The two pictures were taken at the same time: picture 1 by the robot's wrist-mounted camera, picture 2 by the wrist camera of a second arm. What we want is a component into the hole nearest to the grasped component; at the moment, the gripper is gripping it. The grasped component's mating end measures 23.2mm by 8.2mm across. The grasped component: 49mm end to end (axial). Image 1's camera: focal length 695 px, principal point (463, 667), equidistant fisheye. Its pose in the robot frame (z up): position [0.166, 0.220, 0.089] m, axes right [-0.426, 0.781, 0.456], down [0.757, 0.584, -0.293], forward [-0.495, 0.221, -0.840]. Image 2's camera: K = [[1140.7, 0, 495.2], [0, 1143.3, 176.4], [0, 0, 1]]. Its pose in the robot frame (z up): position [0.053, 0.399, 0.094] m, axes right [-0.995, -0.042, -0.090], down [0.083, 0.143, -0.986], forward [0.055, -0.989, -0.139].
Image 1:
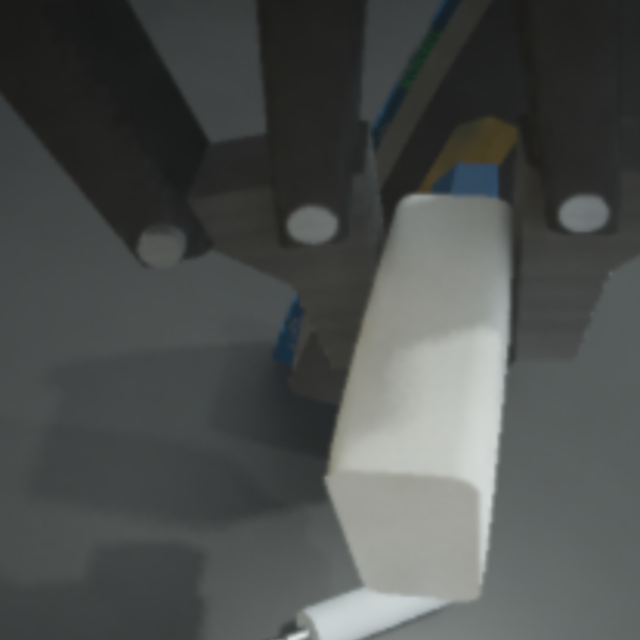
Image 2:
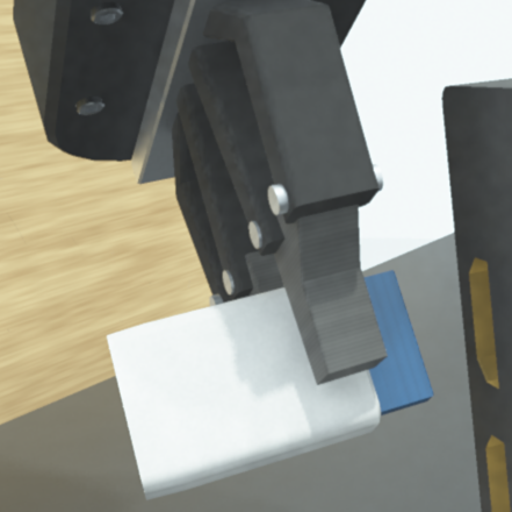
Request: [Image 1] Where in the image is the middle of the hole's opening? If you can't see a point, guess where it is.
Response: (458, 177)
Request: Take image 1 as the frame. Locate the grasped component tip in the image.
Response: (466, 231)
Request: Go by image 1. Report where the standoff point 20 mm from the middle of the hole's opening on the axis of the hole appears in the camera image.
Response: (456, 251)
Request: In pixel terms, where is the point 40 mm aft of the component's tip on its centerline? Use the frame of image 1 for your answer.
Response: (425, 469)
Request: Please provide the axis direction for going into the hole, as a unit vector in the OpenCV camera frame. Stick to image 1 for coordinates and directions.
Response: [0.00, -0.94, 0.33]
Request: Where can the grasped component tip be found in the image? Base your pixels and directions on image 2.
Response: (409, 337)
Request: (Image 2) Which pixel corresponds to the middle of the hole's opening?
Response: (482, 321)
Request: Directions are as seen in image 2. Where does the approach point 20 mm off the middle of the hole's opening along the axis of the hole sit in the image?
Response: (380, 343)
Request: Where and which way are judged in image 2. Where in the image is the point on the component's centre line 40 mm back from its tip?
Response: (181, 402)
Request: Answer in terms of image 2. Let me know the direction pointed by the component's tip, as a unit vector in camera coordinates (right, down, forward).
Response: [0.91, -0.22, 0.34]
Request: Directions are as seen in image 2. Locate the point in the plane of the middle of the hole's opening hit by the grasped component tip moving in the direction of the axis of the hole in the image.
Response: (485, 320)
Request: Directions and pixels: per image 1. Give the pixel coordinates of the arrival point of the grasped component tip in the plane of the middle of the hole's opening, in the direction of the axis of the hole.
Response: (466, 178)
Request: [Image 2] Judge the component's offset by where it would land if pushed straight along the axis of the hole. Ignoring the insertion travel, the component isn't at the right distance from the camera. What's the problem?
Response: It's too close to the camera.
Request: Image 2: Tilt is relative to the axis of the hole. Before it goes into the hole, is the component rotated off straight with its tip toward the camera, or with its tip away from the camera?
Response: It's rotated with its tip toward the camera.
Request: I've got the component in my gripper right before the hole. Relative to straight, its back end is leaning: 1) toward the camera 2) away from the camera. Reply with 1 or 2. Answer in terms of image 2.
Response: 2
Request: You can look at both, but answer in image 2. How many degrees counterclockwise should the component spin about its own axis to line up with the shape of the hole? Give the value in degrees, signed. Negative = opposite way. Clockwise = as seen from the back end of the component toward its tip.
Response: -28
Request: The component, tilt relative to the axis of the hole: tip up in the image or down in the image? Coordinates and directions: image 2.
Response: Up
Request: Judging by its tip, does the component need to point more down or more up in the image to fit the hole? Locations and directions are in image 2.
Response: down
